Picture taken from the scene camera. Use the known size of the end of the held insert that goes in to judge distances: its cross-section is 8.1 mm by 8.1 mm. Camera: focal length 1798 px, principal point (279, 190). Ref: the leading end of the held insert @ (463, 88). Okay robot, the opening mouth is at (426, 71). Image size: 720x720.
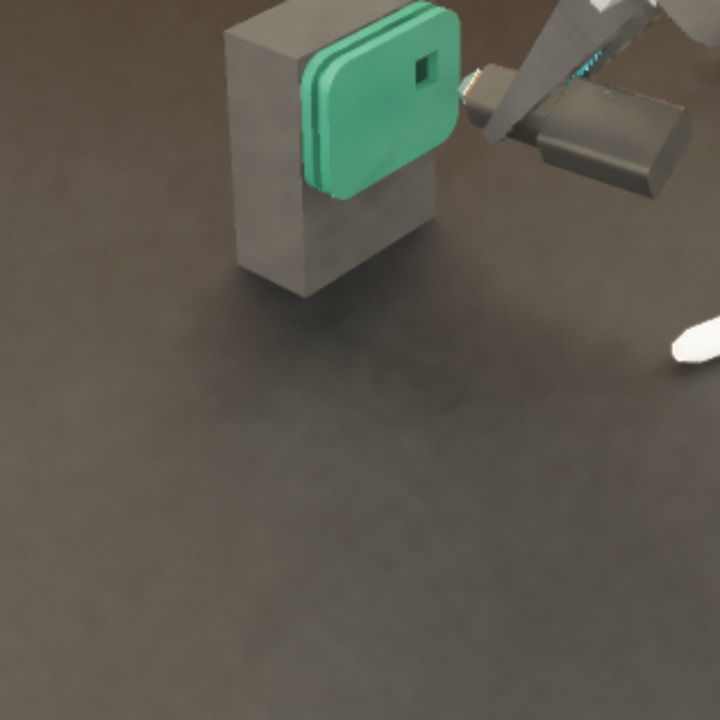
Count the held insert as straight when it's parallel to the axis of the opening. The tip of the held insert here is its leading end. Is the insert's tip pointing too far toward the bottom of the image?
Yes
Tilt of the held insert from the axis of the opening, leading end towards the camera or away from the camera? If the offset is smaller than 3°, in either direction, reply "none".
towards
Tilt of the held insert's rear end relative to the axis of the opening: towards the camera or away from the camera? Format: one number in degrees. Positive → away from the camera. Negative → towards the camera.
5
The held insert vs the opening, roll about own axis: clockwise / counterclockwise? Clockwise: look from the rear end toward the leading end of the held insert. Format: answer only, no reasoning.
counterclockwise
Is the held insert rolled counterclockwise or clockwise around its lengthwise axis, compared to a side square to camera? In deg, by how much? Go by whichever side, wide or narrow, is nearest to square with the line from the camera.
Hard to tell from this view: somewhere between 39° clockwise and 10° clockwise. A closer look or another angle would help.
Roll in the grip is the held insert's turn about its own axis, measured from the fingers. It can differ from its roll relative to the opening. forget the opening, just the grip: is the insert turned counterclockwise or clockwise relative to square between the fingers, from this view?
counterclockwise
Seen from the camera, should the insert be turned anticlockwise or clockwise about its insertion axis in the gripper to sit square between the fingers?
Clockwise
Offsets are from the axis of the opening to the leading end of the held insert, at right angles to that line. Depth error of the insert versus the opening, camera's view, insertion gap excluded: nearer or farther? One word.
farther
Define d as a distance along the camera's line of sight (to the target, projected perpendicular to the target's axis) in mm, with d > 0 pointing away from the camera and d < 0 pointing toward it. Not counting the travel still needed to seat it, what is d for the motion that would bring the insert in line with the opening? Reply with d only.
-5
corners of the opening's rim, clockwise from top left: (415, 61), (437, 49), (437, 80), (415, 93)
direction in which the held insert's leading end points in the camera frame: [-0.79, -0.30, 0.53]
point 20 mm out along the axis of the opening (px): (490, 95)
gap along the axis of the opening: 8 mm
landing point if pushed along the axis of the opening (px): (436, 78)
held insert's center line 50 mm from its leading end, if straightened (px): (633, 151)
